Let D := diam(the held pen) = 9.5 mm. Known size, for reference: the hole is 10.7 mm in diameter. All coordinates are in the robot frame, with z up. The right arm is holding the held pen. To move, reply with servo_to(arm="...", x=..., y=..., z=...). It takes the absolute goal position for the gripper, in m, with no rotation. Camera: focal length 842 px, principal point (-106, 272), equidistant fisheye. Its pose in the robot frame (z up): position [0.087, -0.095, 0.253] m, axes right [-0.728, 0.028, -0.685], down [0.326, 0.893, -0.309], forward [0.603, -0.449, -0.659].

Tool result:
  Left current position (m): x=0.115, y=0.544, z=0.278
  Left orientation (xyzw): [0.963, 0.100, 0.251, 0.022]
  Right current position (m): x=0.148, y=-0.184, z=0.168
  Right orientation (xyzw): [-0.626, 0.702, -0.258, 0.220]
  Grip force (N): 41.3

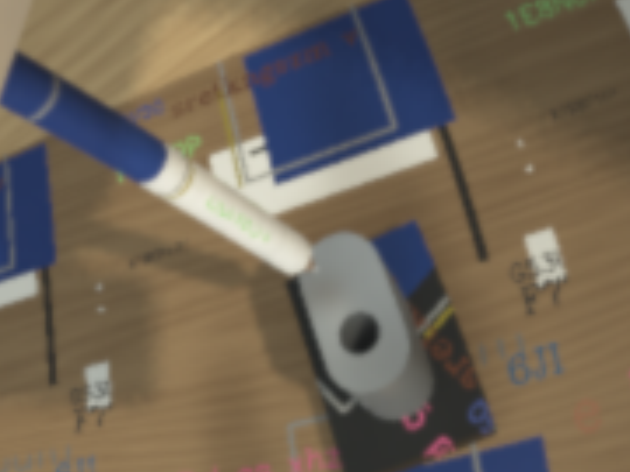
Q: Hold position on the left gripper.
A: servo_to(arm="left", x=0.115, y=0.544, z=0.278)

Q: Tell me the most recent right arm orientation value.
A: [-0.626, 0.702, -0.258, 0.220]
